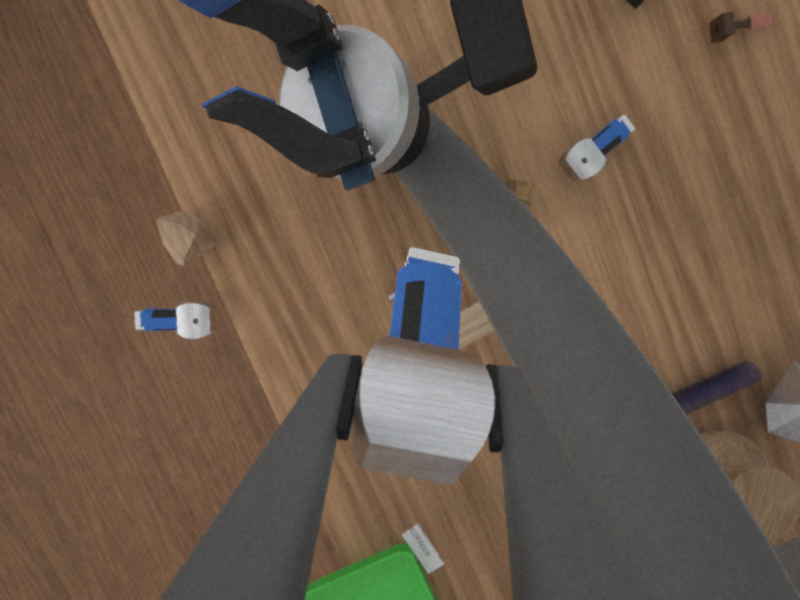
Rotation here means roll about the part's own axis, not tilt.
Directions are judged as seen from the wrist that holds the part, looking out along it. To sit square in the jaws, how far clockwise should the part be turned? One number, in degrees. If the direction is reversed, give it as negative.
-11
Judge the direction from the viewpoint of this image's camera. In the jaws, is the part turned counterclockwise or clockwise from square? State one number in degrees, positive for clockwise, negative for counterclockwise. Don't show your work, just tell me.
11
